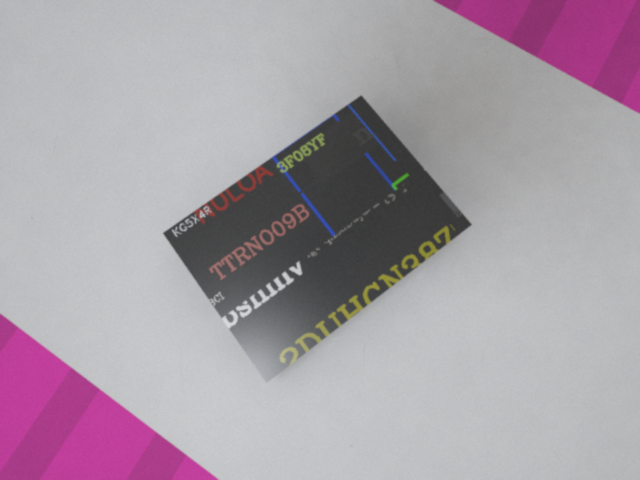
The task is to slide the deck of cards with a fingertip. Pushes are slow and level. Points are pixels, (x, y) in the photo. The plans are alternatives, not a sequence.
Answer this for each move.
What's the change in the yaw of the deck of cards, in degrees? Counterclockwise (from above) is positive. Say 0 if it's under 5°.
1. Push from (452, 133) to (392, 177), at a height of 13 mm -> 0
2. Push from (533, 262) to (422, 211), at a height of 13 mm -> 19
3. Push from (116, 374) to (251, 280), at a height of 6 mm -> 0
